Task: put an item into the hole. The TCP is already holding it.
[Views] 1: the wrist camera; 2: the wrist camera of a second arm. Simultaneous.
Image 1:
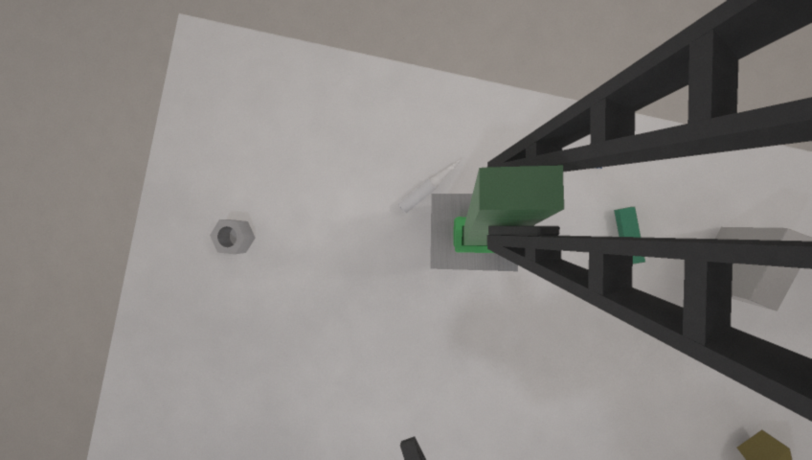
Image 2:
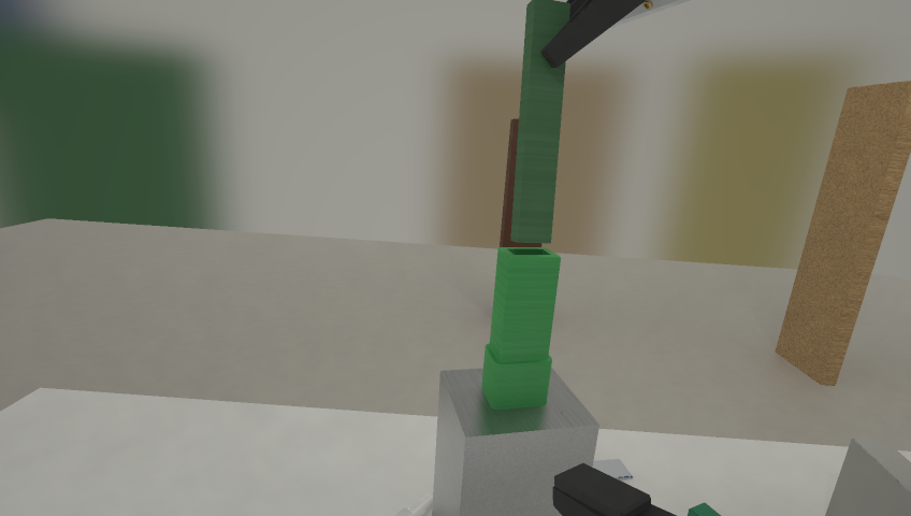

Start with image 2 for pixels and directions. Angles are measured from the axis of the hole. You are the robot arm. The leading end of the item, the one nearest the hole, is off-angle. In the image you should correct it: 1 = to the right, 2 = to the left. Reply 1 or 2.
2
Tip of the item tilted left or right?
Right
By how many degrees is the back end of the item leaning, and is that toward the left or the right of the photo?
2°, toward the left.
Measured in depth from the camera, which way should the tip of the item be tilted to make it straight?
Away from the camera
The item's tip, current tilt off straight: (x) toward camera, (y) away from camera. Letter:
x
